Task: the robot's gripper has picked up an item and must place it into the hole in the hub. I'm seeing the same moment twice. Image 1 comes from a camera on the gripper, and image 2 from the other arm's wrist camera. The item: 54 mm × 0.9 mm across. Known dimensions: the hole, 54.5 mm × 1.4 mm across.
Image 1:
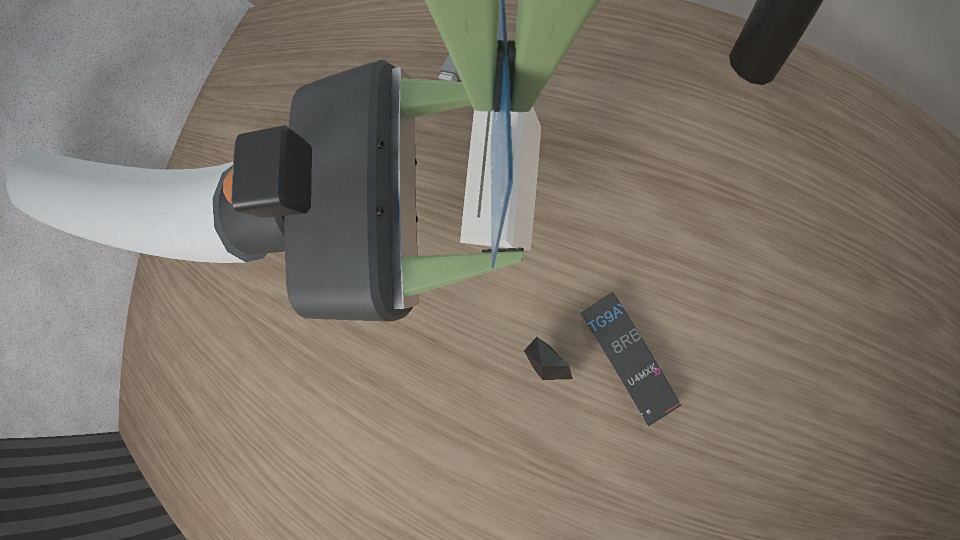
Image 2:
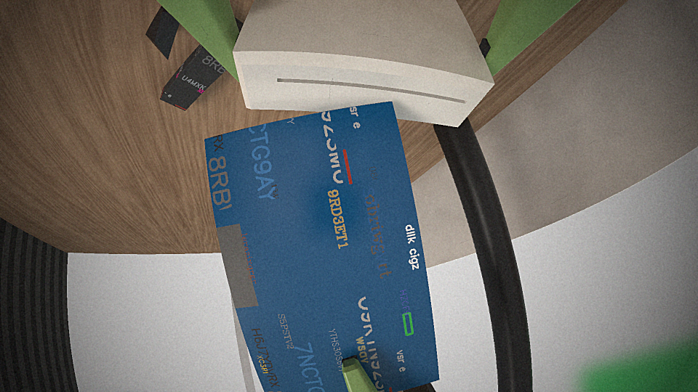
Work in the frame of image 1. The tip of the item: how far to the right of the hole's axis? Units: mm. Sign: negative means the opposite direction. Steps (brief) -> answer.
Tip at (492, 204), hole at (484, 157)
Gap along the axis ≈ 6.7 mm
Pushed straight in, it lands at (496, 206)
Its miss has a component of 11.3 px to the right
Scale that way ≈ 2.22 px/mm
Offset = 11.3 / 2.22 = 5.1 mm
=> 5.1

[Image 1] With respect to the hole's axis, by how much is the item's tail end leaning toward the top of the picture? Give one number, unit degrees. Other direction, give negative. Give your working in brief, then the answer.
Tip at (492, 204)
50 mm back along its center line: (498, 146)
If it were straight, that would be at (447, 179)
The difference has a component of 32.7 px toward the top of the picture
At about 3.3 px/mm, that's 32.7 / 3.3 = 9.9 mm
Its tail end leans asin(9.9 / 50) = 11° that way, so its tip points toward the bottom of the picture
=> 11

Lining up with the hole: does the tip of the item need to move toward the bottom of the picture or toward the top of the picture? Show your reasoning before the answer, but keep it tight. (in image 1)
Tip at (492, 204), hole at (484, 157)
Gap along the axis ≈ 6.7 mm
Pushed straight in, it lands at (496, 206)
Its miss has a component of 50.1 px toward the bottom of the picture
Scale that way ≈ 2.23 px/mm
Offset = 50.1 / 2.23 = 22.5 mm
=> up

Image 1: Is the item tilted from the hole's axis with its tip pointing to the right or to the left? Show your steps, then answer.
Tip at (492, 204)
50 mm back along its center line: (498, 146)
If it were straight, that would be at (447, 179)
The difference has a component of 47.4 px to the right
At about 3.31 px/mm, that's 47.4 / 3.31 = 14.3 mm
Its tail end leans asin(14.3 / 50) = 17° that way, so its tip points to the left
=> left

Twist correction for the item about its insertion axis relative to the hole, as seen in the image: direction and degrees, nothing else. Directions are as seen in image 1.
clockwise 7°

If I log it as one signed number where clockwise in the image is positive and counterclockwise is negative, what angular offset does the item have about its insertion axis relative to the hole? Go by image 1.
-7°
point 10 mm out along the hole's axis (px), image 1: (478, 151)
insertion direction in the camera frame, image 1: [0.29, -0.02, 0.96]
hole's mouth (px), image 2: (379, 87)
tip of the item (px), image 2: (295, 117)
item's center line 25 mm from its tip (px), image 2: (311, 208)
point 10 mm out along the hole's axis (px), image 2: (381, 117)
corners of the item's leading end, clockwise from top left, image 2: (208, 137), (387, 101), (386, 102), (209, 138)
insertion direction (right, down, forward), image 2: [-0.01, -0.94, 0.33]
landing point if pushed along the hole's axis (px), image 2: (297, 98)
